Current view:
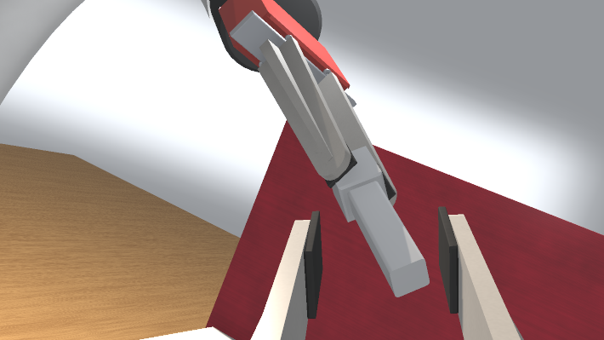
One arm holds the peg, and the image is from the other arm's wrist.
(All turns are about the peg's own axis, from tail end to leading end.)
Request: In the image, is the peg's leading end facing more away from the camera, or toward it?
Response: Toward
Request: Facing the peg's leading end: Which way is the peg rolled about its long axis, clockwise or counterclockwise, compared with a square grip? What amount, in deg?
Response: 29.1° clockwise
